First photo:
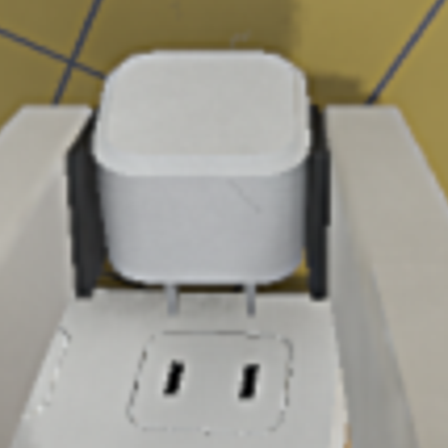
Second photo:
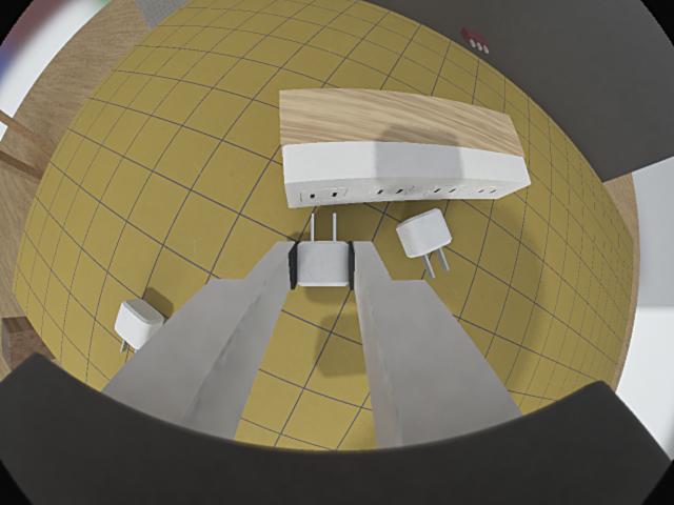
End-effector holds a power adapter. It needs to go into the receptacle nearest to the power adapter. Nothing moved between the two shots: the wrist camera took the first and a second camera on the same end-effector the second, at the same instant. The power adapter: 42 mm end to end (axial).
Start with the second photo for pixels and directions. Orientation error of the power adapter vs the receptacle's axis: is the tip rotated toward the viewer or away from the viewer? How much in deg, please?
Away, 1°
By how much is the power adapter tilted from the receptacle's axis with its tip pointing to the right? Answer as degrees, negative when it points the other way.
+7
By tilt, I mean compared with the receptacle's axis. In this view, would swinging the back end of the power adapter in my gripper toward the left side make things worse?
Yes
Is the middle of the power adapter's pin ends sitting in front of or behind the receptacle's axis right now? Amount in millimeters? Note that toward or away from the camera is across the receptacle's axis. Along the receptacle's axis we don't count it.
Behind, 9.2 mm
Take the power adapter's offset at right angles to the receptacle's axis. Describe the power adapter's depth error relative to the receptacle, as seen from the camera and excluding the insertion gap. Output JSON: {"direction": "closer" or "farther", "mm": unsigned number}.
{"direction": "farther", "mm": 9.2}
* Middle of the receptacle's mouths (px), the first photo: (211, 380)
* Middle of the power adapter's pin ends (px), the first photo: (212, 303)
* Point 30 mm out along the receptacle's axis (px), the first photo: (179, 254)
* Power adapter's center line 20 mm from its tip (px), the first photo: (207, 216)
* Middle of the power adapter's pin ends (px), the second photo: (323, 214)
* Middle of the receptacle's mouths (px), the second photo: (323, 195)
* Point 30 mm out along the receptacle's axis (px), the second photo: (329, 247)
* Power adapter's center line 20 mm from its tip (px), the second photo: (323, 247)
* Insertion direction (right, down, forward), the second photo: [-0.12, -0.99, 0.09]
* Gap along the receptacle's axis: 8.9 mm
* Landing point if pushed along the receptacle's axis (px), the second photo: (322, 200)
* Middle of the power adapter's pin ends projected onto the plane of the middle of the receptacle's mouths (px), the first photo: (220, 337)
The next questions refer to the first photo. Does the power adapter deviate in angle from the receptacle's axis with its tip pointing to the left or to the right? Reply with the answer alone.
Left
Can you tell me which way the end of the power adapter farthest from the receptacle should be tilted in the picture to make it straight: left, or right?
Left
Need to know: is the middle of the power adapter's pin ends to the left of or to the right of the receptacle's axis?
Right
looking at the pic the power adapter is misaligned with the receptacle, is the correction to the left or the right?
to the left
